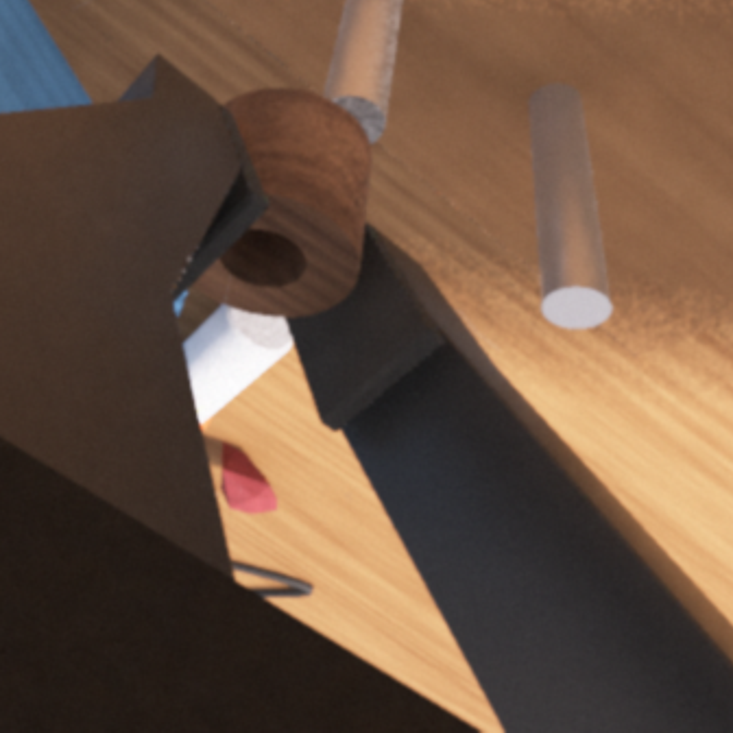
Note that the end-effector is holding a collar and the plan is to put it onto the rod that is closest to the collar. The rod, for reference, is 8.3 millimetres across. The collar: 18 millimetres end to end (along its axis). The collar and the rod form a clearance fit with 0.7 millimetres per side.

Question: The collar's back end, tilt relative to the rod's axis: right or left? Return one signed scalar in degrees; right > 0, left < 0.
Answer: 1

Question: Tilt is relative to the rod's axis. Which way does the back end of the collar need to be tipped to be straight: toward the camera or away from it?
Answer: The back end needs to be tipped toward the camera.

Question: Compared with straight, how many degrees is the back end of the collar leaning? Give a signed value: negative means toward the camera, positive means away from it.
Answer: +4°

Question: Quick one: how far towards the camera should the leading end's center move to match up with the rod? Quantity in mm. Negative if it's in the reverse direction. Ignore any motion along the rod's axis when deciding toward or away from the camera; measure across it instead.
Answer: 0.5

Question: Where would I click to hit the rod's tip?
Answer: [351, 122]

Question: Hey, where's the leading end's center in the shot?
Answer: [285, 153]

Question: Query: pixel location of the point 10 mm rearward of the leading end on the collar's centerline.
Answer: [272, 210]

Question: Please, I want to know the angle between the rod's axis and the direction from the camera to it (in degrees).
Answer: 36

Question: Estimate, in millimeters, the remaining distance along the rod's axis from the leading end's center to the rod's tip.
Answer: 8.1 mm

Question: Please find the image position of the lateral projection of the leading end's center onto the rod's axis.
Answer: [343, 161]

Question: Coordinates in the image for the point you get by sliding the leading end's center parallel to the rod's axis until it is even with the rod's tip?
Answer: [295, 115]

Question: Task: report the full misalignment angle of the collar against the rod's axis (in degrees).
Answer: 4
